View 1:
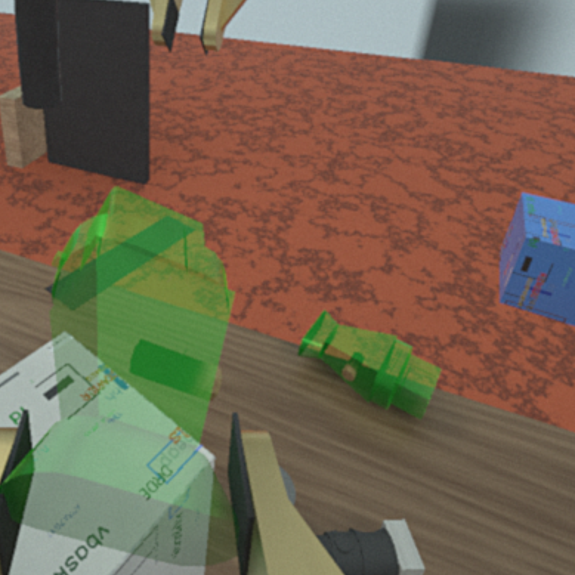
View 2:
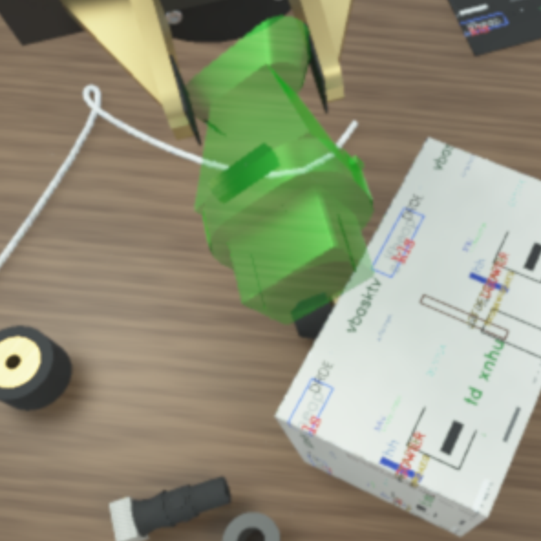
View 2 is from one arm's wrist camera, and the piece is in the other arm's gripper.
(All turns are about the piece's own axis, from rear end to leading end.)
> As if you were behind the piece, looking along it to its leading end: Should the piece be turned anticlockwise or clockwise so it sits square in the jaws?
Anticlockwise
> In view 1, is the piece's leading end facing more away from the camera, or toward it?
Away
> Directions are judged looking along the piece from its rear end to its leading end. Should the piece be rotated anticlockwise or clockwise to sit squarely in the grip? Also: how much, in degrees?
Anticlockwise, 27°
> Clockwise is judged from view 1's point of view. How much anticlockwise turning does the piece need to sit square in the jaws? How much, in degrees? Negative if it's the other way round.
27
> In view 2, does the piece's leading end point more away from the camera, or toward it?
Toward
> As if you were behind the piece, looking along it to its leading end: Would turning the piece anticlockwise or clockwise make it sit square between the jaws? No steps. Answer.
Anticlockwise
